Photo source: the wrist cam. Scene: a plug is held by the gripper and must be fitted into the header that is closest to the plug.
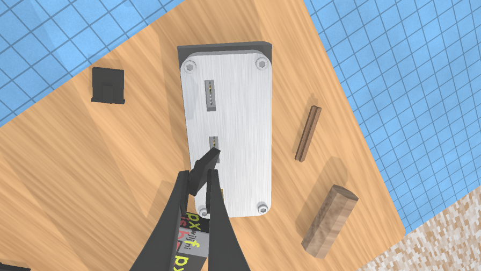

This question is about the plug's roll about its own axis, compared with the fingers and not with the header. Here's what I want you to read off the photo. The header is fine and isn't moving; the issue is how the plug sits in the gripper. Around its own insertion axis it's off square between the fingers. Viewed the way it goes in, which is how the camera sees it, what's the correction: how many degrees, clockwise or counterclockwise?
22 degrees counterclockwise
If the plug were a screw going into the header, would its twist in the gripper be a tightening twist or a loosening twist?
It would be a tightening twist of 22 degrees.
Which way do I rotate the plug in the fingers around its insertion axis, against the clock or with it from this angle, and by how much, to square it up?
Against the clock, 22°
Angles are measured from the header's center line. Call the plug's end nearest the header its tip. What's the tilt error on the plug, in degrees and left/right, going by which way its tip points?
22° right
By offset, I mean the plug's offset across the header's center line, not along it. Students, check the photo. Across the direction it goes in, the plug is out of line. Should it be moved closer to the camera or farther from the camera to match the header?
Farther
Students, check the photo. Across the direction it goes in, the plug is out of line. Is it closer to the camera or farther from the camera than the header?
Closer
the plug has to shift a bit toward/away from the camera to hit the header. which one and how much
away, 1.9 mm
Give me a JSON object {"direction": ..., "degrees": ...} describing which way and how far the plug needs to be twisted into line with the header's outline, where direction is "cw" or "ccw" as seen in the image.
{"direction": "ccw", "degrees": 22}
